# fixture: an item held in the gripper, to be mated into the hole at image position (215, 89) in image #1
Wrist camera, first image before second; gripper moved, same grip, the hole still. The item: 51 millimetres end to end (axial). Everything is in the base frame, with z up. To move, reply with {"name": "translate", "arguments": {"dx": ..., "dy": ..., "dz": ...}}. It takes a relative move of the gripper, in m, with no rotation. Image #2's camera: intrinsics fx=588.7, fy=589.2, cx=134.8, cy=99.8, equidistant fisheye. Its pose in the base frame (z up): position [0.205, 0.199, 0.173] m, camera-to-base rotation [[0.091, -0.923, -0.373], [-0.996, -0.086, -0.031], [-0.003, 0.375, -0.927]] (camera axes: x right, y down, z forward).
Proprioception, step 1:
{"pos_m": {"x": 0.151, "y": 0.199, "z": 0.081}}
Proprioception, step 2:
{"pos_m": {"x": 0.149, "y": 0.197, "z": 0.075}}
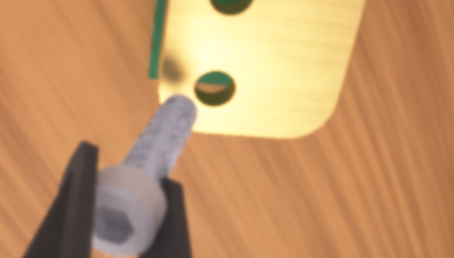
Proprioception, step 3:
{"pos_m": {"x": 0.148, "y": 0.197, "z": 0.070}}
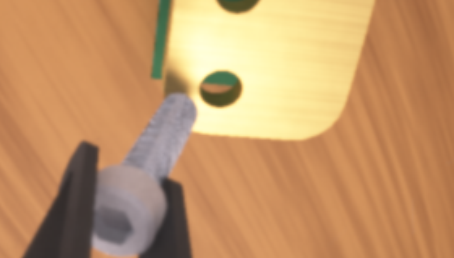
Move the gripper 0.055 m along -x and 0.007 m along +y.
{"name": "translate", "arguments": {"dx": -0.055, "dy": 0.007, "dz": 0.000}}
